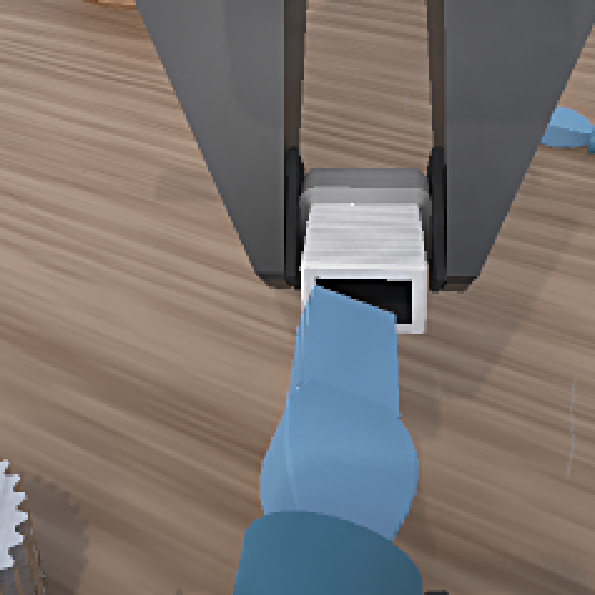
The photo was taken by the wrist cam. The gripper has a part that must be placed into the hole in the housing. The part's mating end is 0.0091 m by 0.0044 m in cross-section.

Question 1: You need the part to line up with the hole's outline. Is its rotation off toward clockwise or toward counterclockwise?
It's off toward clockwise.
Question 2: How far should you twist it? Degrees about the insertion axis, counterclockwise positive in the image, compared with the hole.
+22
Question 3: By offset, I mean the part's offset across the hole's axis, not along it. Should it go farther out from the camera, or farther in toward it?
Farther in toward the camera, 1.0 mm.
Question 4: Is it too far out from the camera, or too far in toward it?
Too far out from the camera, 1.0 mm.
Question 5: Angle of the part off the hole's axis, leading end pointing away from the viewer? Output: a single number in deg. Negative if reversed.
2
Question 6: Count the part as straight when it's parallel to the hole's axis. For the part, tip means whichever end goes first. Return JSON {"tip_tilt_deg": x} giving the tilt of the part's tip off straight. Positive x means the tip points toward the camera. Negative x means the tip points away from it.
{"tip_tilt_deg": -2}
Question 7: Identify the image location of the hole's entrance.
(363, 300)
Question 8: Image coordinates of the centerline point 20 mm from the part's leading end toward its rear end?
(339, 443)
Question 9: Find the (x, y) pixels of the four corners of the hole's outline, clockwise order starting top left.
(315, 277), (411, 279), (411, 323), (317, 321)
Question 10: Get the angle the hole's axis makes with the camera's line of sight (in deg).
33
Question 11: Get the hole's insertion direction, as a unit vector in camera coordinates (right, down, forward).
[0.12, -0.36, 0.93]
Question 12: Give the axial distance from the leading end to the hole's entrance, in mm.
1.3
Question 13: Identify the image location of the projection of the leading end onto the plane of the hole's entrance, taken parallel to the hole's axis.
(347, 308)
